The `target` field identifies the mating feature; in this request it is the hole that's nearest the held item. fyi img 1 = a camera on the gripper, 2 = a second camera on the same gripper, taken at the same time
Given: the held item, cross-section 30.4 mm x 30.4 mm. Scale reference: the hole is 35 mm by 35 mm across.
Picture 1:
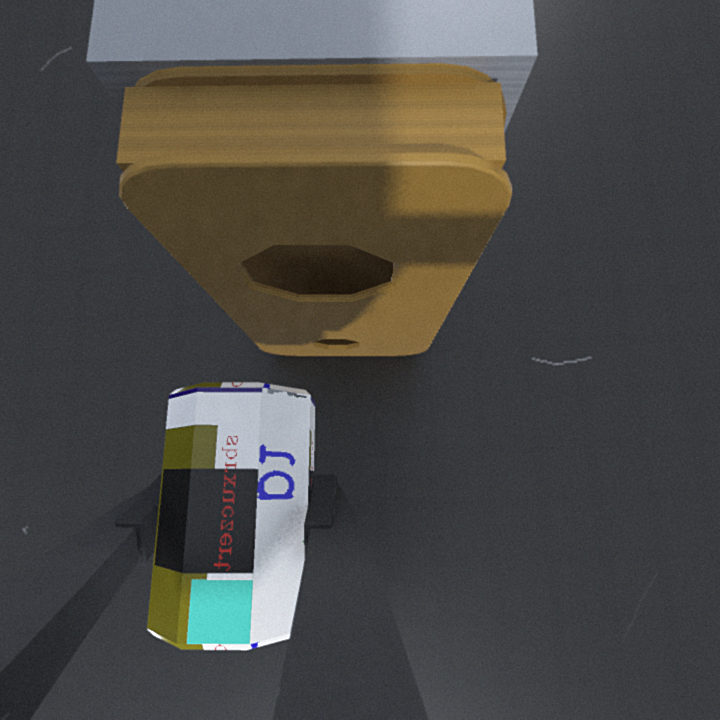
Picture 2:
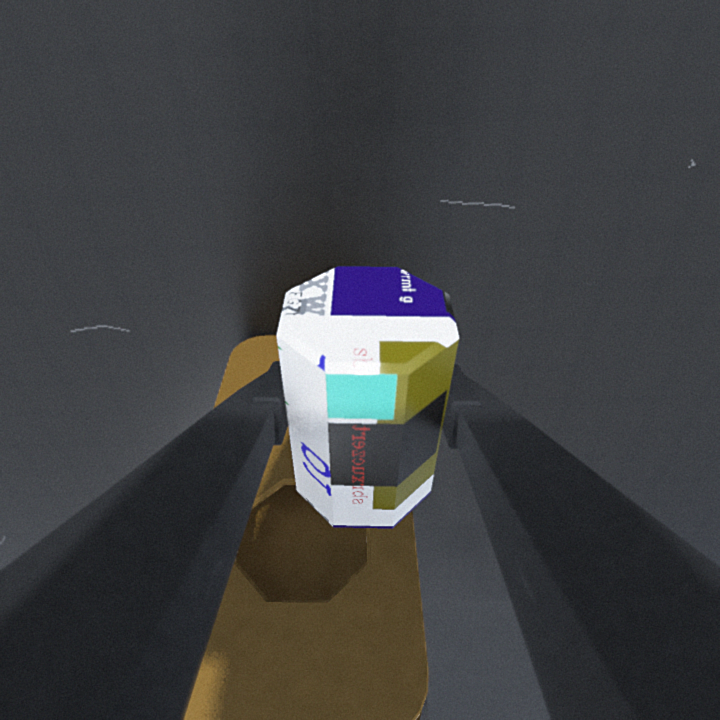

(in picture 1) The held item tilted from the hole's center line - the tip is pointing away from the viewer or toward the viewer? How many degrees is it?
2.2° away
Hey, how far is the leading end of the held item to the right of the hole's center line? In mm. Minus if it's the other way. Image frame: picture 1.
-15.9
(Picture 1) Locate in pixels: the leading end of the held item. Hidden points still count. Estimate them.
(246, 394)
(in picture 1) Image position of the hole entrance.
(319, 277)
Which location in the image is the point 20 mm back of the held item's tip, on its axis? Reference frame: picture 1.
(241, 485)
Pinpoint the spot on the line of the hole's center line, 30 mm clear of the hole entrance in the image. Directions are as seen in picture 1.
(316, 403)
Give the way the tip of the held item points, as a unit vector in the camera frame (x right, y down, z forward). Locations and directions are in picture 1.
[0.00, -0.97, 0.24]
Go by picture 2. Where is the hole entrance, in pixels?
(303, 534)
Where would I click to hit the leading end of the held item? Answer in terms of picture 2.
(363, 471)
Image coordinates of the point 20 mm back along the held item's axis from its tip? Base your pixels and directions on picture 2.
(364, 415)
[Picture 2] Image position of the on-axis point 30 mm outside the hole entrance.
(295, 465)
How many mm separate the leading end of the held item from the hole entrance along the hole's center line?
28.1 mm
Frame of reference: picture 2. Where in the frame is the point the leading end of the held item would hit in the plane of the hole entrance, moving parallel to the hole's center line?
(361, 535)
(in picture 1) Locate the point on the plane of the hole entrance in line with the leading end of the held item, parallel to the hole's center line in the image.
(252, 277)
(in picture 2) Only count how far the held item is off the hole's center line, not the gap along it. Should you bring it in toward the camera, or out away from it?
Out away from it
